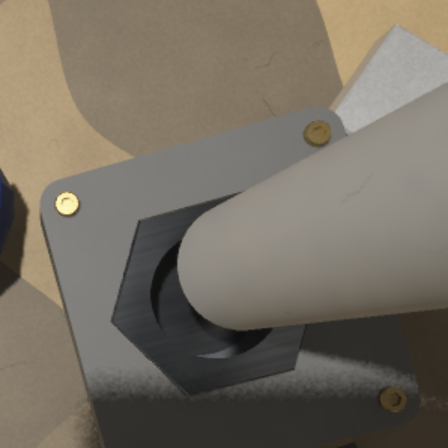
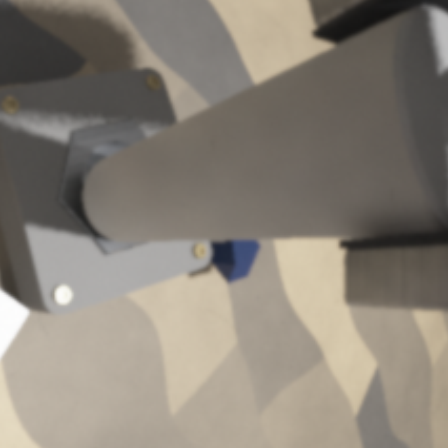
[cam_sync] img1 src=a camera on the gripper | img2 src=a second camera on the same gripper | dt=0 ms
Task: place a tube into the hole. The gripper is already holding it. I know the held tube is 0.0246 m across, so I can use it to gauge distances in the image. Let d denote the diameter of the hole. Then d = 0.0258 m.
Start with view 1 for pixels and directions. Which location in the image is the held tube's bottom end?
[240, 266]
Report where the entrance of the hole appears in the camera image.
[216, 294]
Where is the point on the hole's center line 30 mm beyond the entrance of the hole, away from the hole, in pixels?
[261, 285]
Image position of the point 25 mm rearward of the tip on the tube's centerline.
[310, 244]
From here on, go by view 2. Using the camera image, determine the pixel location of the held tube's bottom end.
[124, 198]
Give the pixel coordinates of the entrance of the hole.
[122, 184]
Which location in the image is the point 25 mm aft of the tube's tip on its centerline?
[161, 189]
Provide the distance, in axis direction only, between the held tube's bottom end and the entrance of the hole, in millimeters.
6.0
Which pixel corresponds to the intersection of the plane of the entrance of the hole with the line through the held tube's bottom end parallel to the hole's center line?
[113, 201]
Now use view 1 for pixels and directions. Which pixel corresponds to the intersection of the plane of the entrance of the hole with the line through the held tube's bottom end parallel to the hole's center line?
[232, 268]
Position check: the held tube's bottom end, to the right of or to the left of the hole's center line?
right
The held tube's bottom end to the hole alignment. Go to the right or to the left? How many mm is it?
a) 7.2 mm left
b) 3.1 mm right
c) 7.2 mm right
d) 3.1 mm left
d
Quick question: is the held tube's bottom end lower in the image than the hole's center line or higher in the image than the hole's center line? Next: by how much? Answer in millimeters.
5.1 mm higher
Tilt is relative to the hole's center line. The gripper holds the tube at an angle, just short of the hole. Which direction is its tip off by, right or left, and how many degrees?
Left, 10 degrees
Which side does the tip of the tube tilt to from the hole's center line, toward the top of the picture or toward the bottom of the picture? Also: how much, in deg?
3° down
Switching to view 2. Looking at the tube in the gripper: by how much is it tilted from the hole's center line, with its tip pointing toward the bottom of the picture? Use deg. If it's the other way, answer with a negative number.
0
